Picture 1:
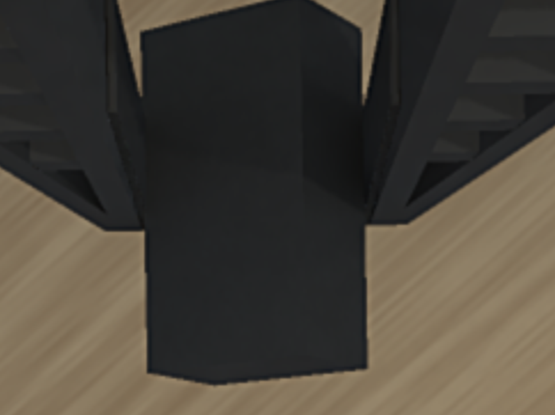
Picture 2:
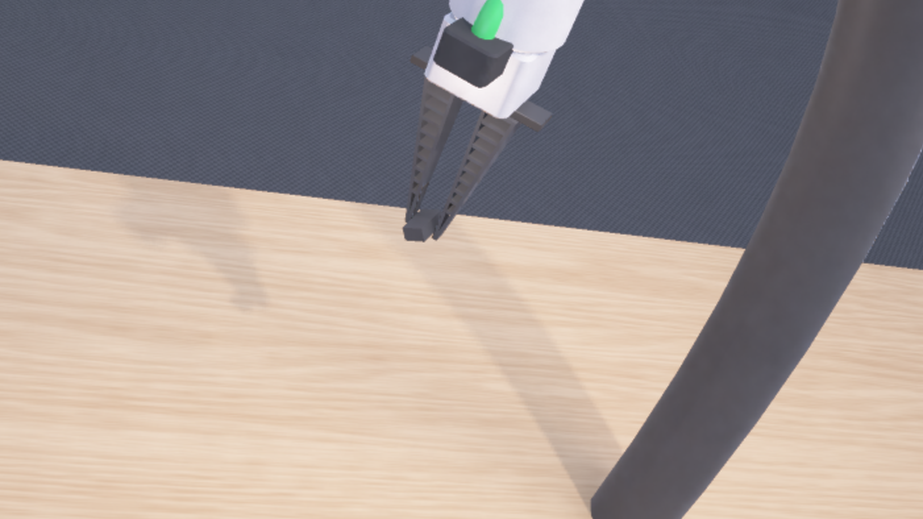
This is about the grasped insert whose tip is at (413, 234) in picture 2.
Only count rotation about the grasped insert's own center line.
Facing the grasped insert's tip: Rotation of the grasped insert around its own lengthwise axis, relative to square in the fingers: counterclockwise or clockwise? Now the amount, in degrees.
32° counterclockwise
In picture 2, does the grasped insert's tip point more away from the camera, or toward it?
toward
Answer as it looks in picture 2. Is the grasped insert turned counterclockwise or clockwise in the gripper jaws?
counterclockwise
